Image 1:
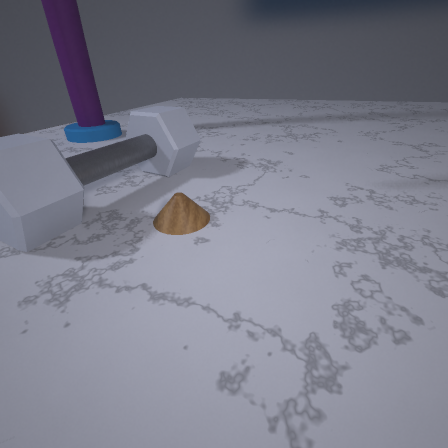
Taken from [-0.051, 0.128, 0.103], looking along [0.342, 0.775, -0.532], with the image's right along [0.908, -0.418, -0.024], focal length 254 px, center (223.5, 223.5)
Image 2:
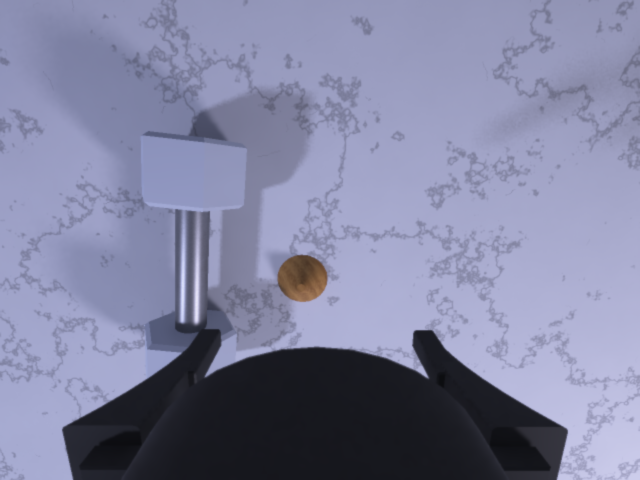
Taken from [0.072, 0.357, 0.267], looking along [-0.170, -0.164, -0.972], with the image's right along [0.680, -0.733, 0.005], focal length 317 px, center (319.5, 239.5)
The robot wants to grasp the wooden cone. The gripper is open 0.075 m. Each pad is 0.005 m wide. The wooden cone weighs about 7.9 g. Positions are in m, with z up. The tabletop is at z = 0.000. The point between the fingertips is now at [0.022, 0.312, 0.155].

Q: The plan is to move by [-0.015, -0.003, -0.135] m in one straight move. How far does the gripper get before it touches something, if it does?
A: All the way

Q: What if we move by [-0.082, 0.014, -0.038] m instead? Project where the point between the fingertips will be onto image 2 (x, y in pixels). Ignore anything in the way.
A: [196, 384]

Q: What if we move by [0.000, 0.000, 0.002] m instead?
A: [317, 340]
